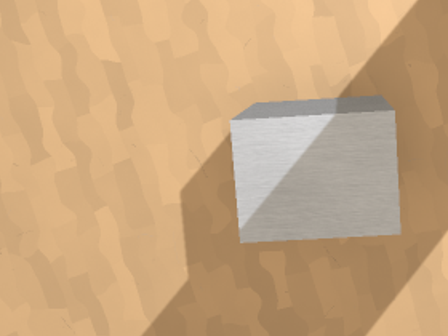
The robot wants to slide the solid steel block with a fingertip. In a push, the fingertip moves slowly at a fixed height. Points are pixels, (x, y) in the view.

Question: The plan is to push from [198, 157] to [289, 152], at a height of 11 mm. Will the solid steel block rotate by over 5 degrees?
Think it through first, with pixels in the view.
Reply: In the view, it goes mostly right.
The center of mass is at [318, 160]. Projected to the push's height, it's at [320, 150].
The push's line passes through the center of mass.
Pushing right, through the center of mass, slides it with almost no turn.
Answer: No
